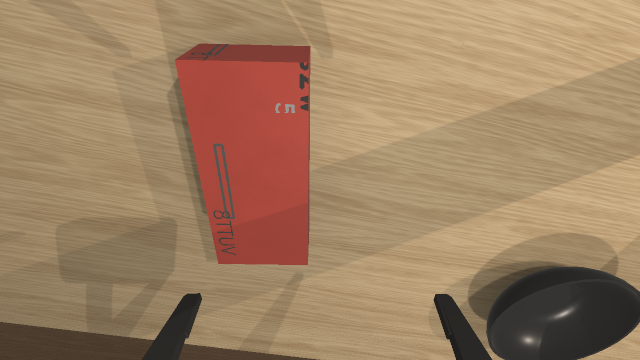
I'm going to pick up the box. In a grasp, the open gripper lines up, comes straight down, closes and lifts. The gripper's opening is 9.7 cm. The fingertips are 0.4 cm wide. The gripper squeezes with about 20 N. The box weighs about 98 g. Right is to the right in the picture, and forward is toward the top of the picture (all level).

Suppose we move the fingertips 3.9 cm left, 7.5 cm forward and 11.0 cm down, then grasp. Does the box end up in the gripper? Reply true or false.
true

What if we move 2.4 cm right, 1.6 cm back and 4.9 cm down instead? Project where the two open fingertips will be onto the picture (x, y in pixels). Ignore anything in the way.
(274, 241) and (444, 242)

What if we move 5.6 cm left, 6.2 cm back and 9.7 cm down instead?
(182, 240) and (308, 240)

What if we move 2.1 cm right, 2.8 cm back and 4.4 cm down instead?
(271, 262) and (439, 262)
